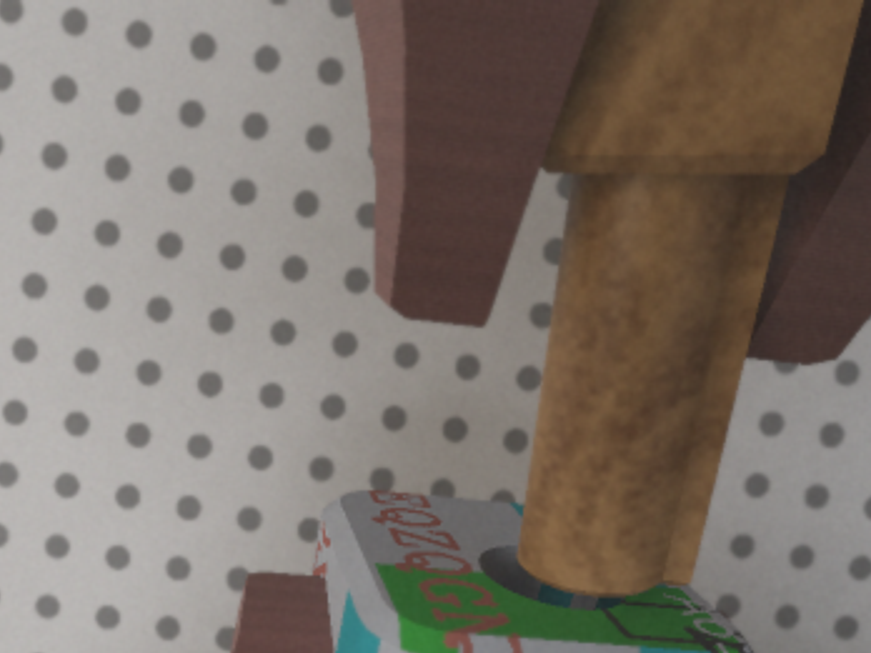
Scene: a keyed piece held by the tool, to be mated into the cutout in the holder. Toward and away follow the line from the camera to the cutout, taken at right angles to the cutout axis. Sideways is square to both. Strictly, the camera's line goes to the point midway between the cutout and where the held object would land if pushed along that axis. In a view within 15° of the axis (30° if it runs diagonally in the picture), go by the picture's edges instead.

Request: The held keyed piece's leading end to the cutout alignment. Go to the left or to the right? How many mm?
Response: 3 mm left

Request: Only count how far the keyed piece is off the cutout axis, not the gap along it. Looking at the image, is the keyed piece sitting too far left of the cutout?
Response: No

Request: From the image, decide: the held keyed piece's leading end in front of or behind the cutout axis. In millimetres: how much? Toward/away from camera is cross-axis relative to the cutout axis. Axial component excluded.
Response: 1 mm behind

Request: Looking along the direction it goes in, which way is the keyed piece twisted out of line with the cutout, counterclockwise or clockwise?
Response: It's twisted 24.0° clockwise out of line.

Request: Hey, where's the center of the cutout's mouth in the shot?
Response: [551, 575]

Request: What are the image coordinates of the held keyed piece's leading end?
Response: [587, 570]

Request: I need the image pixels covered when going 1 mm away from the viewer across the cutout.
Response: 4.5

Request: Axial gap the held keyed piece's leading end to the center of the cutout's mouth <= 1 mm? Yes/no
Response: yes

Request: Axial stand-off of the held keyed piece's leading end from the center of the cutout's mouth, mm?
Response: 1 mm

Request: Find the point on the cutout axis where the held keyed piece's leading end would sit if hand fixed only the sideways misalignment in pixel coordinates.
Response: [553, 567]

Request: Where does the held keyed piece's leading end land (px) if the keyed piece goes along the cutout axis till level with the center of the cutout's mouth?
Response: [585, 578]
